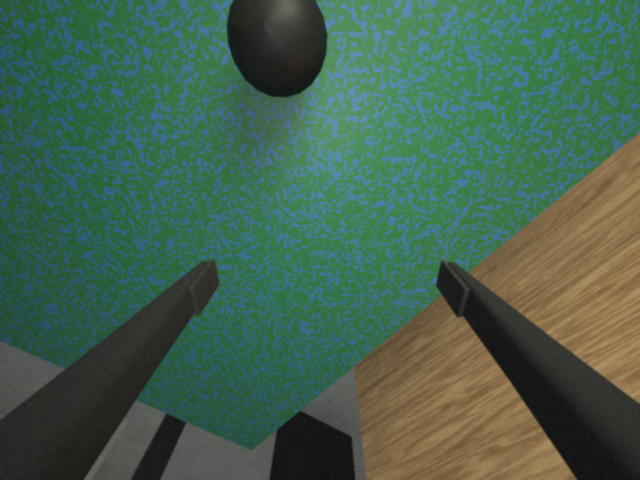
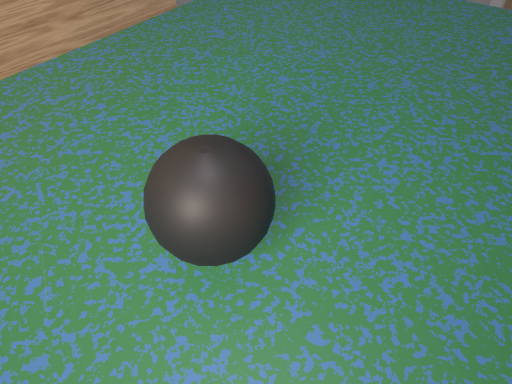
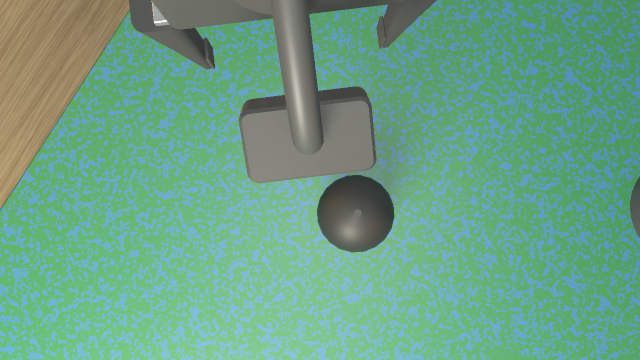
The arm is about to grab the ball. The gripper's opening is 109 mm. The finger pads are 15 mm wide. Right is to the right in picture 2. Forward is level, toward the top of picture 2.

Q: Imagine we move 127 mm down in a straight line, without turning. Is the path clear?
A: No.
